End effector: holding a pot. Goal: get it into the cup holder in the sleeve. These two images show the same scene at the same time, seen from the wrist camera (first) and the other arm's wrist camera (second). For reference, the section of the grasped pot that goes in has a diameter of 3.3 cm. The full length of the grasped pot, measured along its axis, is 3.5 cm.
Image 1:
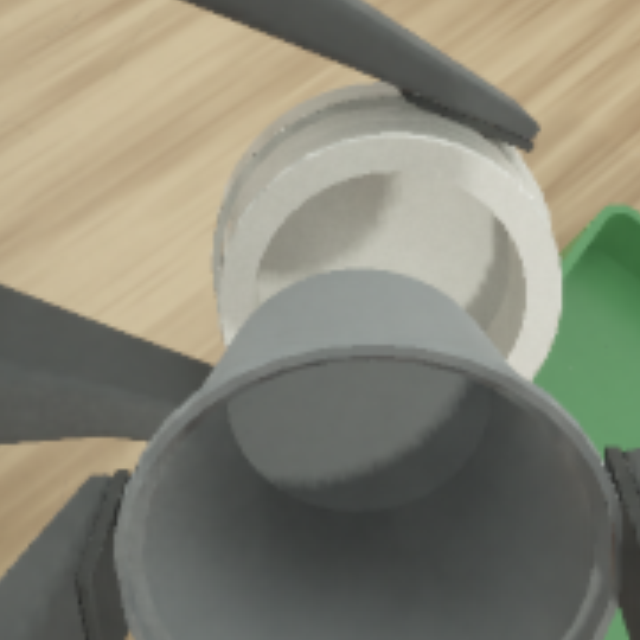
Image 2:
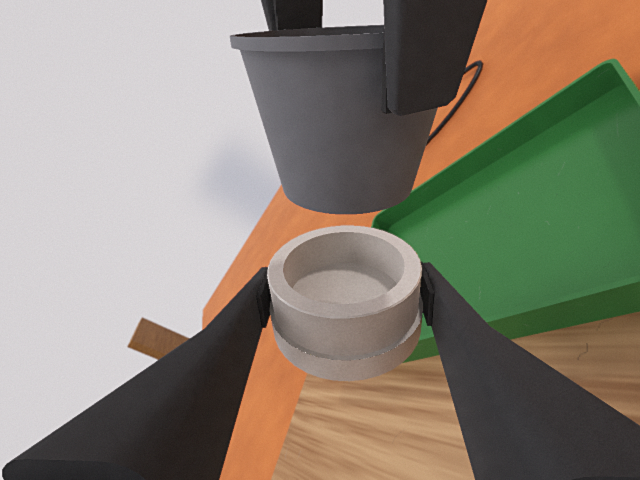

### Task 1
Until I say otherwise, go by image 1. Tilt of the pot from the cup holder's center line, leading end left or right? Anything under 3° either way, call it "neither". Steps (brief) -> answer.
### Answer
Leading end at [358, 397]
30 mm back along its center line: [366, 545]
If it were straight, that would be at [373, 537]
The difference has a component of 8.4 px left
At about 10.35 px/mm, that's 8.4 / 10.35 = 0.8 mm
Its tail end leans asin(0.8 / 30) = 2° that way, so its leading end points right
=> neither
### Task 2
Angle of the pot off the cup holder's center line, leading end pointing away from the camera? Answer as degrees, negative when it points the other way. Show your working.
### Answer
If it were straight, the pot would be seen about 27° from end-on
It's seen about 29° from end-on
Its tail end leans 29 - 27 = 2° farther from the camera, so its leading end points closer to the camera
=> -2
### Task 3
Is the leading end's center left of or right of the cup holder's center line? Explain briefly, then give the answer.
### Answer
Leading end at [358, 397], cup holder at [389, 303]
Gap along the axis ≈ 28.9 mm
Pushed straight in, it lands at [347, 303]
Its miss has a component of 41.0 px left
Scale that way ≈ 7.19 px/mm
Offset = 41.0 / 7.19 = 5.7 mm
=> Left
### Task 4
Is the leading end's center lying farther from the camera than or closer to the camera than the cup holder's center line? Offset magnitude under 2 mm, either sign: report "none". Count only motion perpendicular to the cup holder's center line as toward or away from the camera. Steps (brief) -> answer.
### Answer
Image 1: leading end at [358, 397], cup holder at [389, 303]
Image 2: leading end at [346, 184], cup holder at [343, 262]
Let g be the gap along the axis, d the offset away from image 1's camera, and s the offset to the right in image 1
s ≈ -5.7 mm
In image 1 it looks 10.1 mm out along the axis: 0.39 g + 0.92 d + 0.04 s = 10.1
In image 2 it looks 20.3 mm out along the axis: 0.81 g + 0.3 d + 0.5 s = 20.3
Solving: g = 29.0 mm, d = -1.1 mm
=> none
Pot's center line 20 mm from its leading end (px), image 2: [346, 103]
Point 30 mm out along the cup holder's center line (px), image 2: [338, 173]
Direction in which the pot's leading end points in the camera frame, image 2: [0.04, 0.84, 0.54]
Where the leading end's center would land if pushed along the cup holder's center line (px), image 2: [350, 272]
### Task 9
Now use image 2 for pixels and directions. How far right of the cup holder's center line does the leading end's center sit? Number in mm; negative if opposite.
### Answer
+2.1
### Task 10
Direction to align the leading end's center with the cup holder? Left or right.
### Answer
Left
